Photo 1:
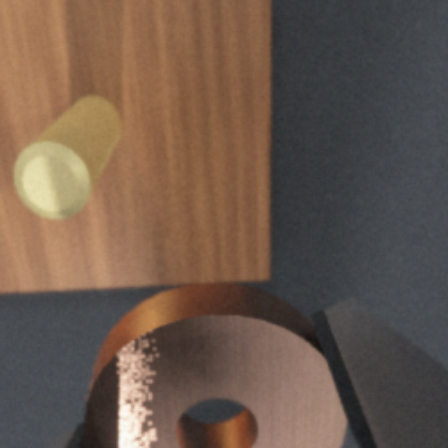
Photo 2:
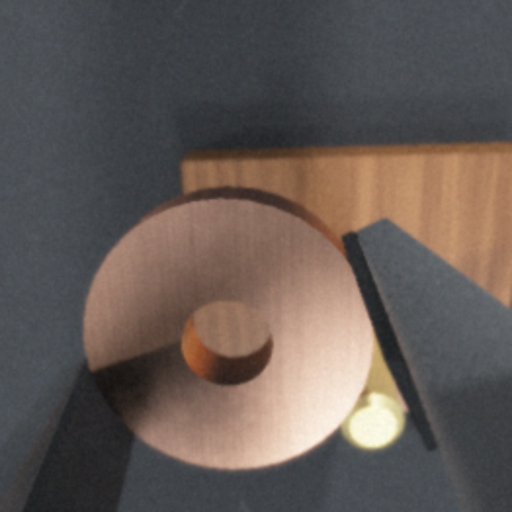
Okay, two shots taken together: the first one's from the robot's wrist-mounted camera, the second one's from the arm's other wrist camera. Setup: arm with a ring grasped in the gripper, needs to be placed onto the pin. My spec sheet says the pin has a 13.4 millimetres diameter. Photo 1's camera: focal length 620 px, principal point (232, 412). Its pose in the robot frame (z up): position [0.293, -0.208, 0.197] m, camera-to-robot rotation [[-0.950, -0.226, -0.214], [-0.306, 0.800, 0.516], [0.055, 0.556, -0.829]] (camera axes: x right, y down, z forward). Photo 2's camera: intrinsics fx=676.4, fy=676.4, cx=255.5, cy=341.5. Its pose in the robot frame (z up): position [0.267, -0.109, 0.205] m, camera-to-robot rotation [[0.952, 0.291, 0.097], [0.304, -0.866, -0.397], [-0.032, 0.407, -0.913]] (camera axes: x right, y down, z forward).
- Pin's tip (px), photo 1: (50, 184)
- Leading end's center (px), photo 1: (214, 393)
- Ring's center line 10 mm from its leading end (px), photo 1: (216, 426)
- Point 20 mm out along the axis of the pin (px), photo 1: (25, 218)
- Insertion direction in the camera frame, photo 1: [-0.05, -0.56, 0.83]
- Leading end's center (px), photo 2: (233, 318)
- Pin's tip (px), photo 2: (373, 426)
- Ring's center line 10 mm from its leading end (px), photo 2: (228, 340)
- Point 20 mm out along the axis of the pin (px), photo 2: (387, 483)
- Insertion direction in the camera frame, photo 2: [0.03, -0.41, 0.91]
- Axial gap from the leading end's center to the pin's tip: 20 mm
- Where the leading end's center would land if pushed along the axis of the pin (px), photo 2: (239, 280)
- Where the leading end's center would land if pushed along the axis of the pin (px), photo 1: (211, 343)
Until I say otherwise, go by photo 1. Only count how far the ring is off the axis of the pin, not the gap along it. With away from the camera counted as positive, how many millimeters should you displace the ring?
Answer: -24 mm
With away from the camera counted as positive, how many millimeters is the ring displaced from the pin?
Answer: 24 mm
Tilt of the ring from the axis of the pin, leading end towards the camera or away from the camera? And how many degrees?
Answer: 2° towards
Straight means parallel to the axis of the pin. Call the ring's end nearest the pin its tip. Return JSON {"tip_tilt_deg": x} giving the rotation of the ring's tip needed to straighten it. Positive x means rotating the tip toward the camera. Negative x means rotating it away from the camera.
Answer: {"tip_tilt_deg": -2}
